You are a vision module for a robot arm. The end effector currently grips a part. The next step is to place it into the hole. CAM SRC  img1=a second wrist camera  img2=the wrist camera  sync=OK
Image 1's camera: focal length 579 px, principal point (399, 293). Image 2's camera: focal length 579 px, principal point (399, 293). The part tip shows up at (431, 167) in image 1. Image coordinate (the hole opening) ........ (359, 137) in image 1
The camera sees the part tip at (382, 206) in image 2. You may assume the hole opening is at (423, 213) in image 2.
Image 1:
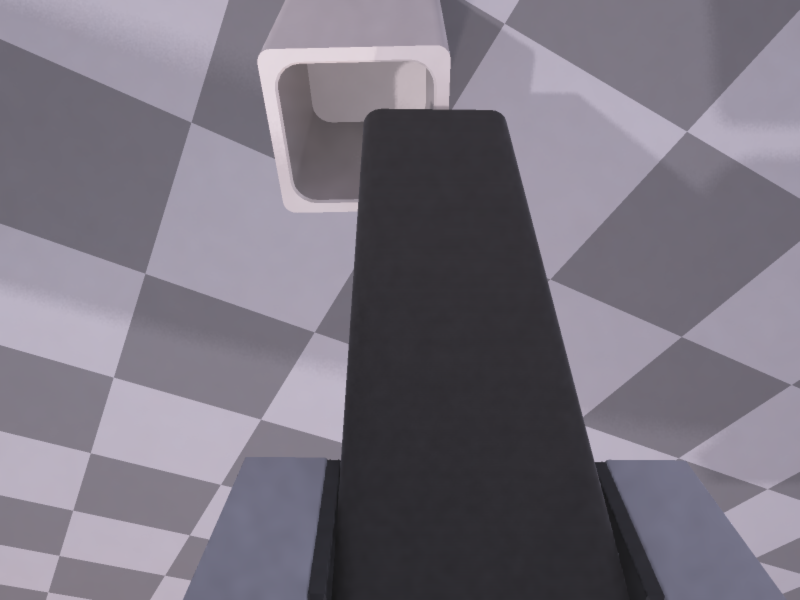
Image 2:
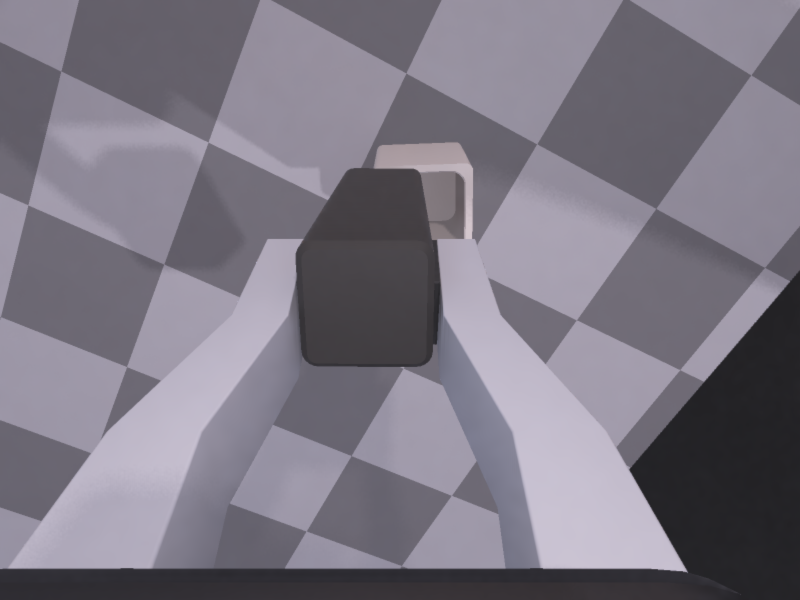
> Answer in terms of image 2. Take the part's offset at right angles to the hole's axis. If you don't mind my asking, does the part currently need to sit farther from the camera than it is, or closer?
farther

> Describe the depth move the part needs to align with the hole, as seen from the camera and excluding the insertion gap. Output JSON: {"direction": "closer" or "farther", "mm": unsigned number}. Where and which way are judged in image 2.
{"direction": "farther", "mm": 3.8}

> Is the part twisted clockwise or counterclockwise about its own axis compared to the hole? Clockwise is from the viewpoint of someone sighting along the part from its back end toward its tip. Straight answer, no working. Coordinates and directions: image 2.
Clockwise

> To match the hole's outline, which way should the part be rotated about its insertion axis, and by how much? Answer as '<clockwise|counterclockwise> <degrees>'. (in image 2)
counterclockwise 2

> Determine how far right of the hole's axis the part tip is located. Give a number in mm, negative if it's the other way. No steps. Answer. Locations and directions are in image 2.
-12.6

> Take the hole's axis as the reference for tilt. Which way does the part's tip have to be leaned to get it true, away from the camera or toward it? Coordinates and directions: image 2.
Toward

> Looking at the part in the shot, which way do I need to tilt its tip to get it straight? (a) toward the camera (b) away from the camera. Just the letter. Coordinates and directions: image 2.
a
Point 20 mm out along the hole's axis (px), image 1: (353, 201)
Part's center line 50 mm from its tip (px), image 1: (451, 416)
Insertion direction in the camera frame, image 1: [0.00, -0.67, 0.74]
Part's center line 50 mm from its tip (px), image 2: (375, 251)
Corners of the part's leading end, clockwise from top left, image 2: (347, 171), (417, 171), (416, 239), (350, 238)
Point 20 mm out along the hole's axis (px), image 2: (426, 234)
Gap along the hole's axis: 3.5 mm
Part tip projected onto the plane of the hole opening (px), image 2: (383, 202)
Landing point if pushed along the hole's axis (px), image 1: (430, 156)

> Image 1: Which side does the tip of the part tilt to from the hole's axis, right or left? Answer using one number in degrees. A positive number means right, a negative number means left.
0
